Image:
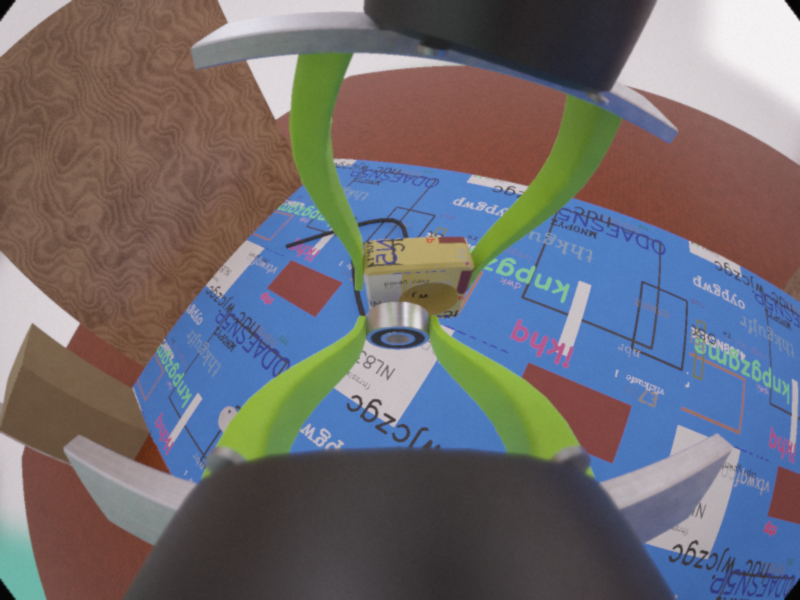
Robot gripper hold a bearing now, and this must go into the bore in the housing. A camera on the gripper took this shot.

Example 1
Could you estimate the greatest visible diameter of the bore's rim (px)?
61
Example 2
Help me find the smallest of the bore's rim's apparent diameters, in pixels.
32
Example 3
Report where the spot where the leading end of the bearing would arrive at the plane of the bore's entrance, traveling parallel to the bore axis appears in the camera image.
(396,304)
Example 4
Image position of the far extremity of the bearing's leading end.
(400,328)
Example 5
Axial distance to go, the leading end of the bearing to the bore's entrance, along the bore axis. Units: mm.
6.7 mm
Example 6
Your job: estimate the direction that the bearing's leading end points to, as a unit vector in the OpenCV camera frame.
[0.00, -0.87, 0.49]
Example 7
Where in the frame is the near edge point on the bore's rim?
(428,283)
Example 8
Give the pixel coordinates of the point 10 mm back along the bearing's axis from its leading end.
(397,337)
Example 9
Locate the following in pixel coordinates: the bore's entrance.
(428,300)
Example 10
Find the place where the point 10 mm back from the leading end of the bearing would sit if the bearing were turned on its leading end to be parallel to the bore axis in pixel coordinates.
(399,336)
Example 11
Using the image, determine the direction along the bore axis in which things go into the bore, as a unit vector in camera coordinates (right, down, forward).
[-0.08, -0.84, 0.54]
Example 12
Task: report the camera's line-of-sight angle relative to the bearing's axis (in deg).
64
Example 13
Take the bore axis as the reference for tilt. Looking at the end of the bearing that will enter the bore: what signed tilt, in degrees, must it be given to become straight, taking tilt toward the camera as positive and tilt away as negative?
-3°
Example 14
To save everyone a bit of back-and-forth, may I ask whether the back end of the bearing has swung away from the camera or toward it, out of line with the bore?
Away
